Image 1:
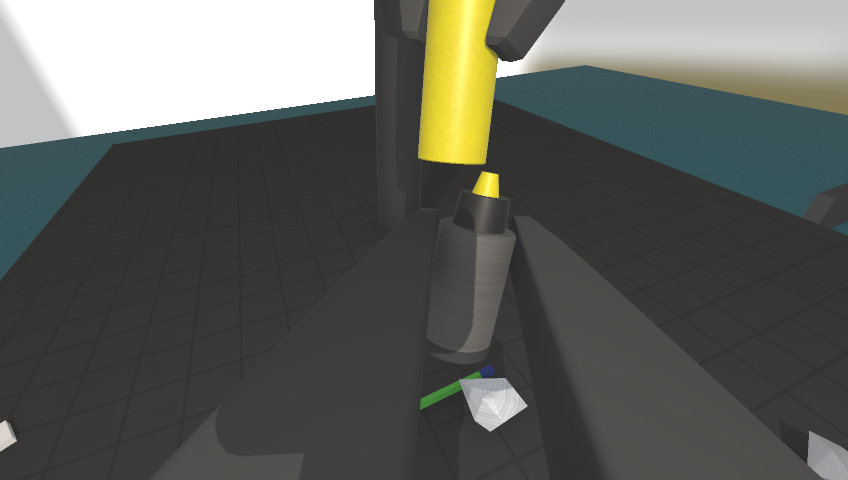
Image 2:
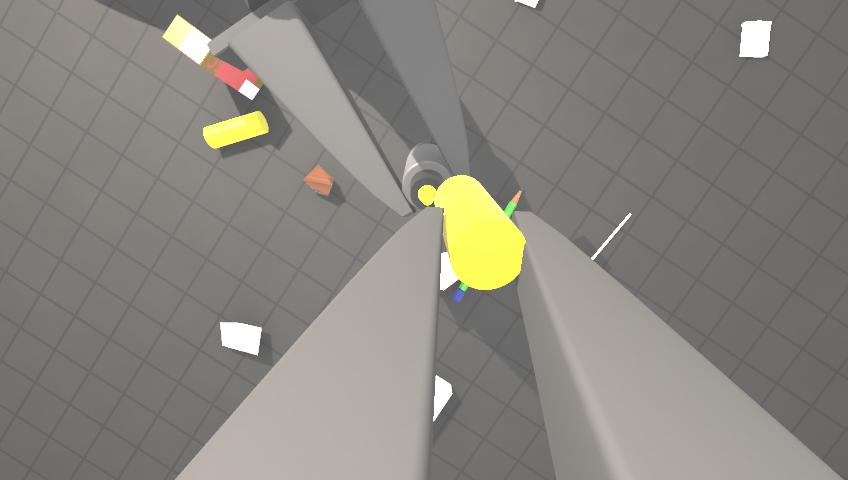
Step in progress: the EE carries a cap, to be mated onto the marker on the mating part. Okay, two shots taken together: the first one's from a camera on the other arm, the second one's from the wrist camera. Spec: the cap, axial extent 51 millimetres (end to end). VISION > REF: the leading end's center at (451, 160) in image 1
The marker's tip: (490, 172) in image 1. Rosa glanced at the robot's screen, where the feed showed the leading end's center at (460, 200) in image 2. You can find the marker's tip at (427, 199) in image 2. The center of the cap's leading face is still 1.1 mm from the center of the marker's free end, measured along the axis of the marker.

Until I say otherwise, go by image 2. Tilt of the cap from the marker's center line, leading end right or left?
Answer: left
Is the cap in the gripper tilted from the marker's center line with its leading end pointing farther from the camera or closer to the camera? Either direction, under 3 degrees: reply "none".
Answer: farther
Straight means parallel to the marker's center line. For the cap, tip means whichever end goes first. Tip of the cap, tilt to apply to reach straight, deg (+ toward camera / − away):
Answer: 4°
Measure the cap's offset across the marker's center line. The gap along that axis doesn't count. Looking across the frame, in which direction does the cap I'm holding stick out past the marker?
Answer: To the right.
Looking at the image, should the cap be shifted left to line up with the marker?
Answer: Yes
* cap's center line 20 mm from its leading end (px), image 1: (458, 86)
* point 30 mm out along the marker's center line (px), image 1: (516, 54)
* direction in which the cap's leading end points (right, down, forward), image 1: [-0.08, 0.96, 0.28]
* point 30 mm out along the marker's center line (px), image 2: (427, 233)
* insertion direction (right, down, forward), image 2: [0.01, -0.45, 0.89]
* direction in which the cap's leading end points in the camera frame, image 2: [-0.05, -0.37, 0.93]
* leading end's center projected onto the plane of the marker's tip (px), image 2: (459, 199)
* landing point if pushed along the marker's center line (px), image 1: (450, 164)
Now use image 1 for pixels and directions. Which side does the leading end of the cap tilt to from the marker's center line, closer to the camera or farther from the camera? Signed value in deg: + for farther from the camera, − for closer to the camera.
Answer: 3
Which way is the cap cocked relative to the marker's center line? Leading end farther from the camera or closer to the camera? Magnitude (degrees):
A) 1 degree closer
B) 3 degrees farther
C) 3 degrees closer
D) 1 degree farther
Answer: B
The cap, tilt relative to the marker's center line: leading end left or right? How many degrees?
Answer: 5 degrees right
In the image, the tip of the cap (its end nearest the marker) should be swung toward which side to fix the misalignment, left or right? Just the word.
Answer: left
